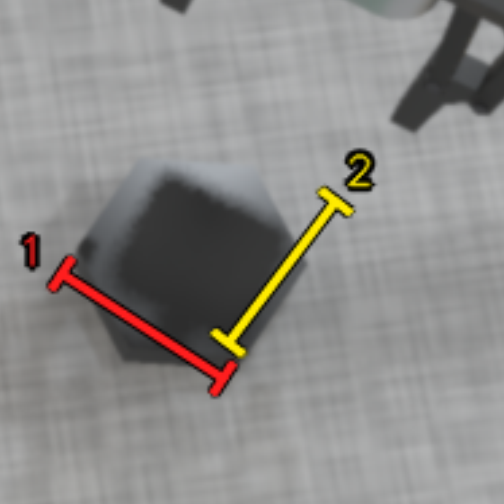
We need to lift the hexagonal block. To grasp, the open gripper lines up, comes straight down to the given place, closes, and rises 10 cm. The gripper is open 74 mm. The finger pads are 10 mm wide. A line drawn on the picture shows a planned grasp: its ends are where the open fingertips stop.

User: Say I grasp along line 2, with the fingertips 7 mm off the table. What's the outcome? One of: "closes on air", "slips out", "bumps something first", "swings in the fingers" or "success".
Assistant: bumps something first
